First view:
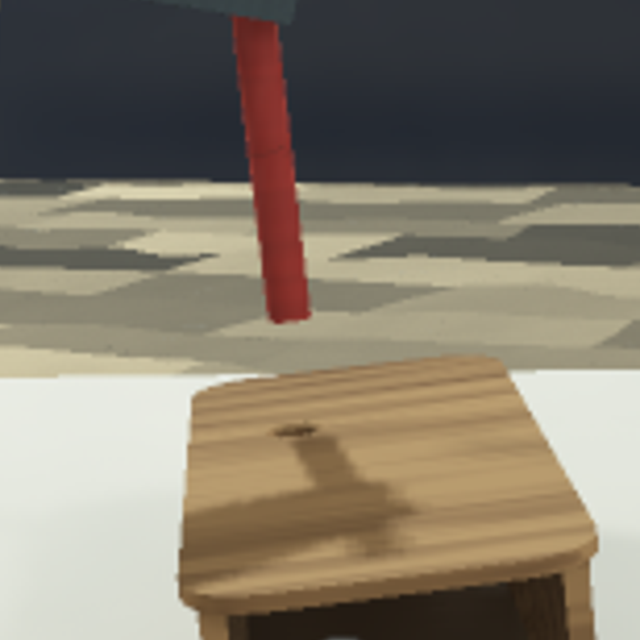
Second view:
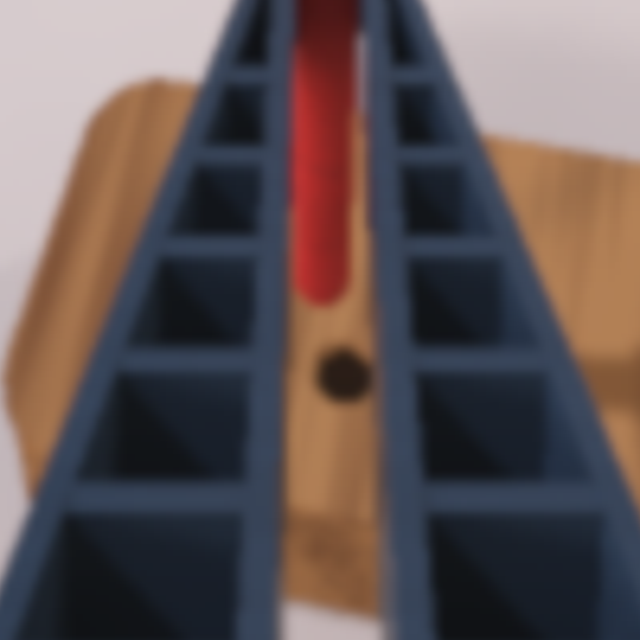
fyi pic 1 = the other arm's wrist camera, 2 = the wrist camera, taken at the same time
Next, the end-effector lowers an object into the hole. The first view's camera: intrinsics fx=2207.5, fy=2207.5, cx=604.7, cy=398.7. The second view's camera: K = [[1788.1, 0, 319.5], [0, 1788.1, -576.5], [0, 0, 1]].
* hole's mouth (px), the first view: (294, 429)
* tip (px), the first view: (289, 318)
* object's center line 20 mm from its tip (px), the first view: (272, 175)
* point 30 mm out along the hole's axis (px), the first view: (269, 217)
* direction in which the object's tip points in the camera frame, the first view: [0.08, 0.97, 0.25]
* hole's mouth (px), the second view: (345, 371)
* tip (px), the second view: (322, 279)
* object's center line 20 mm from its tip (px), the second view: (324, 167)
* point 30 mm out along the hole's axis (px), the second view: (347, 212)
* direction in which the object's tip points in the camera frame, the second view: [-0.01, 0.83, 0.56]
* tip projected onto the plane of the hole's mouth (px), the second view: (322, 357)
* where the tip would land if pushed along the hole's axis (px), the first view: (302, 424)

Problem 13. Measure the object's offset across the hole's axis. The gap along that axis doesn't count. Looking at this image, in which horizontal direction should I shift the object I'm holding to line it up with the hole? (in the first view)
To the left.

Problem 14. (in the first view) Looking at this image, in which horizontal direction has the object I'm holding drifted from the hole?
To the right.

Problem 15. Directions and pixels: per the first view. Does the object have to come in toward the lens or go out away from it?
in

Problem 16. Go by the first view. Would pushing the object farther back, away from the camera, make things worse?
Yes

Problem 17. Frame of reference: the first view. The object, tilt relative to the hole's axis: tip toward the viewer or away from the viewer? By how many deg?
1 deg away
